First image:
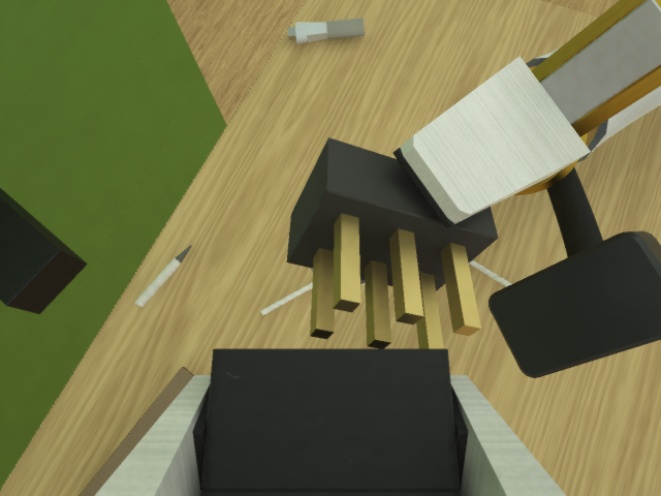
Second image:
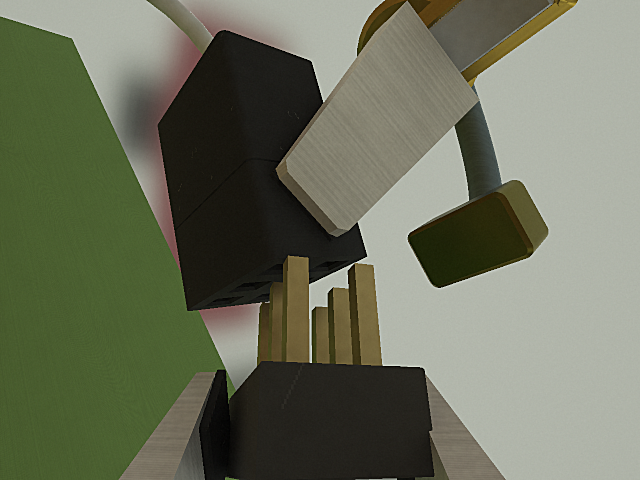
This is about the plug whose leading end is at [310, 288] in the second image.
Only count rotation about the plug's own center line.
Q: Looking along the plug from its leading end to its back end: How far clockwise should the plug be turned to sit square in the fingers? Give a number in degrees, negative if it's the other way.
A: 16
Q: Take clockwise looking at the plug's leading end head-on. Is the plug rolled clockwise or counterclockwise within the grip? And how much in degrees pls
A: Counterclockwise, 16°
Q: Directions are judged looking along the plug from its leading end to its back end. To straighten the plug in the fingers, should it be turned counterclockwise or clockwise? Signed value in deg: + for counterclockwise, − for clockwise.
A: -16
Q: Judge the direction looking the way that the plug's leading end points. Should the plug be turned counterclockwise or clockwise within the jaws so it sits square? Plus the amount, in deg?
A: Counterclockwise, 16°
